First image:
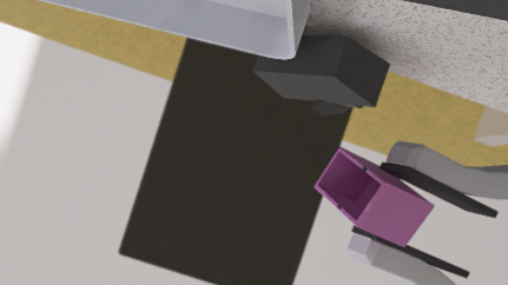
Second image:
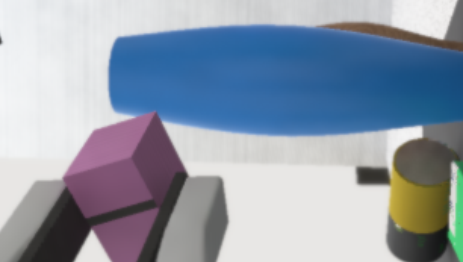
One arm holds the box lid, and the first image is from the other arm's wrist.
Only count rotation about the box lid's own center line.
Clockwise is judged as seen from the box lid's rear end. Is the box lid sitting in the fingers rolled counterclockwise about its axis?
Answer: Yes
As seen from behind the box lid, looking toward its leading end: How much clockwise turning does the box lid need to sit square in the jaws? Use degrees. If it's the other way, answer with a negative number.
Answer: 17
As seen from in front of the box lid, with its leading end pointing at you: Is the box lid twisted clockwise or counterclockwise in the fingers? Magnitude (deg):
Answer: 17° clockwise
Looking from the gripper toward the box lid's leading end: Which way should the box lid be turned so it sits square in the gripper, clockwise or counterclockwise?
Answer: Clockwise
